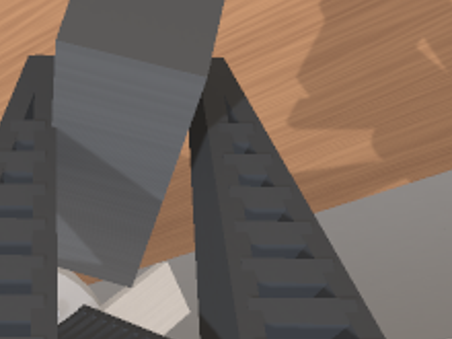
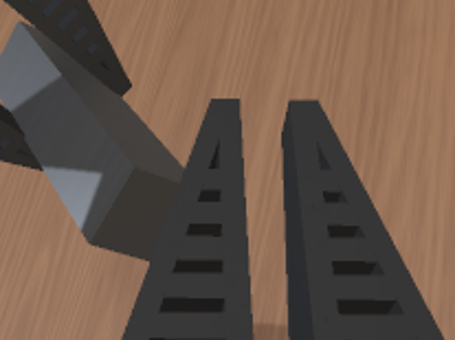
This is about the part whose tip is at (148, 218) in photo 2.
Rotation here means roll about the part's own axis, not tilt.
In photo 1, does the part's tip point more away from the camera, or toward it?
away

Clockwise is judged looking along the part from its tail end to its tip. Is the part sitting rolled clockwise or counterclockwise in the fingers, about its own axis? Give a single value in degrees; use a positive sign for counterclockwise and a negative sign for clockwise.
-16
